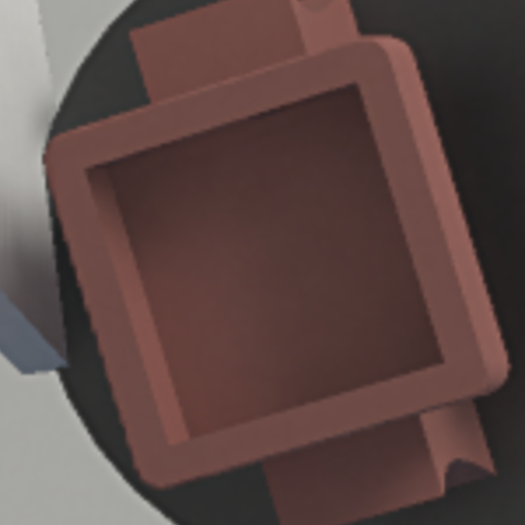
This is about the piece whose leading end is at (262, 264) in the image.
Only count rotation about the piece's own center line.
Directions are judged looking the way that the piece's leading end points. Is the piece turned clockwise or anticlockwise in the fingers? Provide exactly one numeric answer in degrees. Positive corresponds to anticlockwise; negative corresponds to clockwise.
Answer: -10
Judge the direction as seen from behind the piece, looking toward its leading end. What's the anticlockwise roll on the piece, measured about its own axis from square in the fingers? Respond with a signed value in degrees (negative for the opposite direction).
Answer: -10
